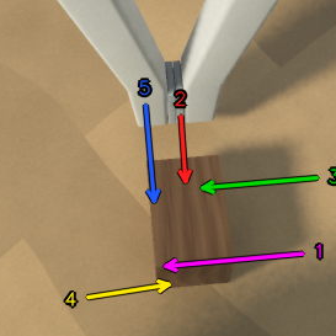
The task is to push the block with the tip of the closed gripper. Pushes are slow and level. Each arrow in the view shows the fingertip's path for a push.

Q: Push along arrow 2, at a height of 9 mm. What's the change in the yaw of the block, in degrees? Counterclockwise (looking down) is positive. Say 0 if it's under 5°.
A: 0

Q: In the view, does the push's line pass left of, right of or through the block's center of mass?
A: Through it

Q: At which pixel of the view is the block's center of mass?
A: (188, 221)

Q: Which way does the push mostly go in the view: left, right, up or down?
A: down
